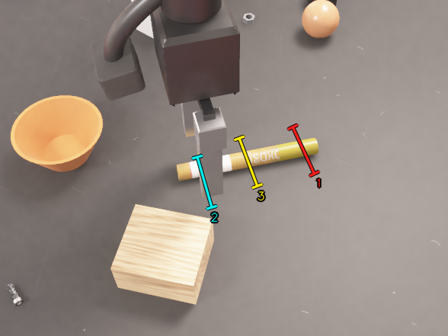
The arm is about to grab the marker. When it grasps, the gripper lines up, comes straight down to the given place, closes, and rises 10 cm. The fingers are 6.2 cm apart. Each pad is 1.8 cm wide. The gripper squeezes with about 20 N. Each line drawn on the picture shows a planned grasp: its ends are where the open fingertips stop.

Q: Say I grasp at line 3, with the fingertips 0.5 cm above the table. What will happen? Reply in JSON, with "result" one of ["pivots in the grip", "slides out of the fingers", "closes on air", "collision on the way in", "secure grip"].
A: {"result": "secure grip"}
